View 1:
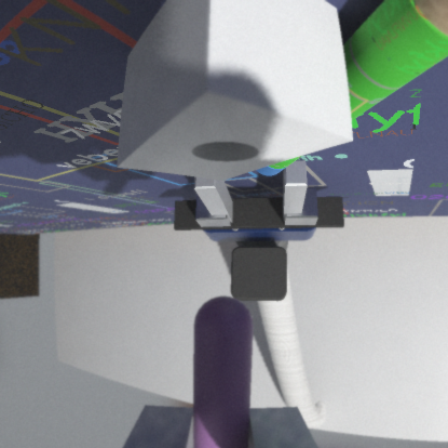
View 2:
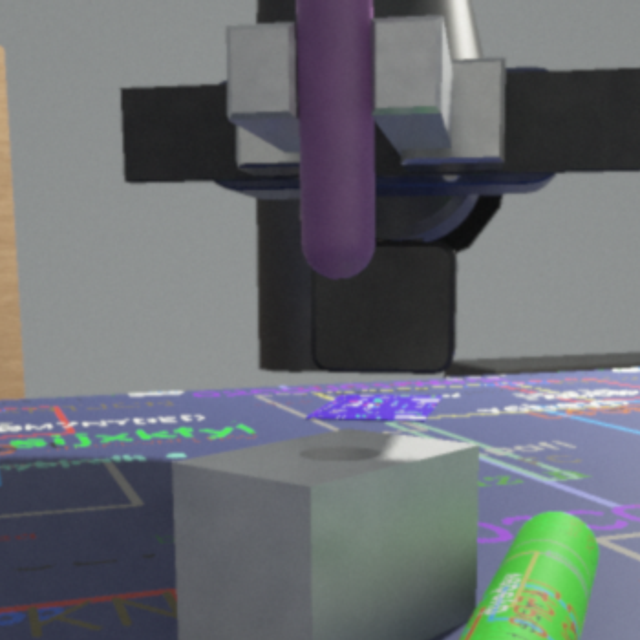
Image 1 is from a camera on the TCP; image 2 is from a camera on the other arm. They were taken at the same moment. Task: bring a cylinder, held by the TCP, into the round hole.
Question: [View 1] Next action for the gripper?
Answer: It's lined up and straight, so slide it straight in.
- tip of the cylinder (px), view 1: (224, 296)
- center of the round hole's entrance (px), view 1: (225, 152)
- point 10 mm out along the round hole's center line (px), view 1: (224, 196)
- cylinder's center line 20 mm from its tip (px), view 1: (222, 385)
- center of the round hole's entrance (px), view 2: (339, 453)
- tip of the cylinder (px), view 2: (339, 278)
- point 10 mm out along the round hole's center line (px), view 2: (339, 398)
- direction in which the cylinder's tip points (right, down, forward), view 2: [0.02, 0.99, 0.15]
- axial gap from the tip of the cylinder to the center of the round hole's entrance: 31.3 mm
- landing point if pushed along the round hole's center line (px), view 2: (340, 453)
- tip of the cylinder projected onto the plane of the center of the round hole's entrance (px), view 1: (225, 152)
